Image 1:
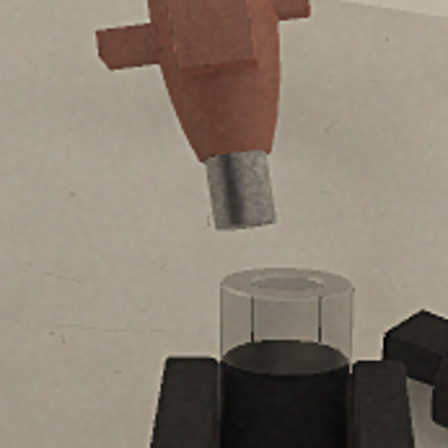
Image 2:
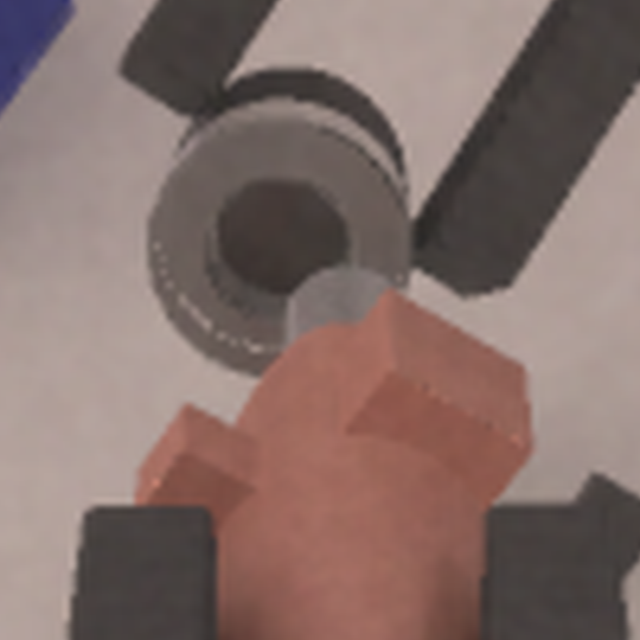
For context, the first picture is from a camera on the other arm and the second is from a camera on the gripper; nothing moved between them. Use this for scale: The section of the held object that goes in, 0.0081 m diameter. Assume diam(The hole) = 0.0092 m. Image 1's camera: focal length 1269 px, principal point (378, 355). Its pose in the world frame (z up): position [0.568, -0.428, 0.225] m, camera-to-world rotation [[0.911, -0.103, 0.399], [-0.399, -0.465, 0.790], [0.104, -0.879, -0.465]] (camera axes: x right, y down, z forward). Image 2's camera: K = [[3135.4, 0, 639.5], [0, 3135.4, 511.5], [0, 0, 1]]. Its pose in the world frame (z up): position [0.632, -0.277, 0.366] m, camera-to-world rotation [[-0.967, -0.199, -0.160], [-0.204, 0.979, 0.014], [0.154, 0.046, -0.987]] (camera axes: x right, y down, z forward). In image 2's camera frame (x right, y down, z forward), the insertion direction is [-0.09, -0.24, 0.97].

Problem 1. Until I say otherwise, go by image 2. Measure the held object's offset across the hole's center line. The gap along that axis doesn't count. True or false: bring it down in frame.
False
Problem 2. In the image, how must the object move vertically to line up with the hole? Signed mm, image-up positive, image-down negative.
+3.3 mm
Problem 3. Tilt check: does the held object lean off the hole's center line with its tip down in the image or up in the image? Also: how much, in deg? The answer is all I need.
17.8° up
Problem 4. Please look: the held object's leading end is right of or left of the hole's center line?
right
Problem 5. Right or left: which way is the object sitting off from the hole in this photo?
right
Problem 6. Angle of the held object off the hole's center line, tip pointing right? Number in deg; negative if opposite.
-0.1
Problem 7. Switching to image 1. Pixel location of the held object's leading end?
(246, 226)
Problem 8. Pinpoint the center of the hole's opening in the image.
(287, 281)
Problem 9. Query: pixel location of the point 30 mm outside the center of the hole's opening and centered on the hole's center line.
(292, 51)
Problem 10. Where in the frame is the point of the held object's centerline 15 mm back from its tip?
(228, 112)
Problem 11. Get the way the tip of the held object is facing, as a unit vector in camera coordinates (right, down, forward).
[0.15, 0.99, 0.04]
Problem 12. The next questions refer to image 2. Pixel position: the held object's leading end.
(348, 318)
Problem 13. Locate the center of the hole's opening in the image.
(280, 251)
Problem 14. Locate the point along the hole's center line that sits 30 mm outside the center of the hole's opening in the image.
(266, 335)
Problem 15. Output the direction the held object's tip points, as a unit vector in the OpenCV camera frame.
[-0.08, -0.53, 0.85]
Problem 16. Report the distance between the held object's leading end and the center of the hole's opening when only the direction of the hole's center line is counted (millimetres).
7.3
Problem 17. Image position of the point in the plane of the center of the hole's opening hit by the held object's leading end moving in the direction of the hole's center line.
(348, 299)
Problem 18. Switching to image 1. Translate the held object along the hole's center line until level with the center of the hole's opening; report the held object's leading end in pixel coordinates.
(245, 280)
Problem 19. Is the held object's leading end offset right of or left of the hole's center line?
left
